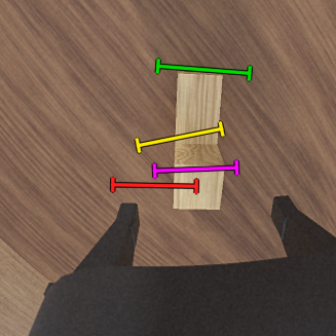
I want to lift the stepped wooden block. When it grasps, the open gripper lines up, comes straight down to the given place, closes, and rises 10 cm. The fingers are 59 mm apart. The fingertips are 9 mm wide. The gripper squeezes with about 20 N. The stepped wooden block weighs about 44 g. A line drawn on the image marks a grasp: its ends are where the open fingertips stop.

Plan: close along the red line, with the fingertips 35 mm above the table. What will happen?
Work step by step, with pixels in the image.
Open fingertips: (112, 184) and (196, 186)
Way in: a finger hits the stepped wooden block at (208, 204).
Answer: A finger hits the stepped wooden block on the way in.
